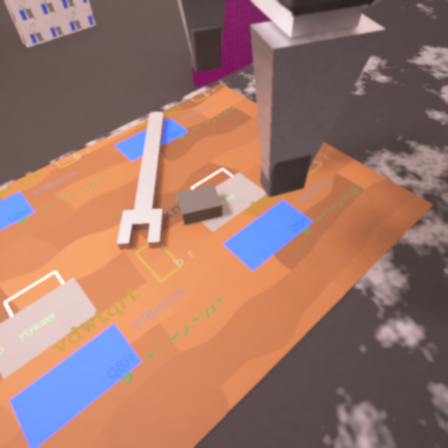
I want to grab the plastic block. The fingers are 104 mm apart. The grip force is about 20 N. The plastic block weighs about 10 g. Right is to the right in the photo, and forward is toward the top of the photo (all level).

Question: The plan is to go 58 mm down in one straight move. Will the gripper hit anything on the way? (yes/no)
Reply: no
